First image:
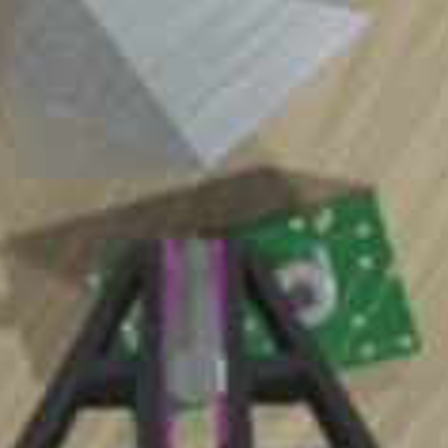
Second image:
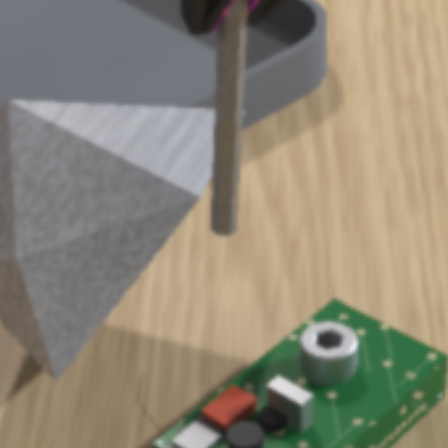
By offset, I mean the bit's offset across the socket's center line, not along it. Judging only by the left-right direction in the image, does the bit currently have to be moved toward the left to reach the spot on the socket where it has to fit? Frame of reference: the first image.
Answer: No
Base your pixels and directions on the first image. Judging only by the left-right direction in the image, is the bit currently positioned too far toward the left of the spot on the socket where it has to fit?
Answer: Yes
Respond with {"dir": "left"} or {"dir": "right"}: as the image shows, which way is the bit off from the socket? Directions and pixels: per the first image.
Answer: {"dir": "left"}
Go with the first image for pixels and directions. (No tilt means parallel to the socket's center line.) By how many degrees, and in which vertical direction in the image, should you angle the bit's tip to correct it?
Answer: 6.6° up
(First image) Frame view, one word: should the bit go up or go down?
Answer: down
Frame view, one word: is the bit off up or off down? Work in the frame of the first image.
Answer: up
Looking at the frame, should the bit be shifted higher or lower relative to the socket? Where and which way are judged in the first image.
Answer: Lower
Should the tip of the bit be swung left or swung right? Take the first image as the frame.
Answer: It should be swung right.
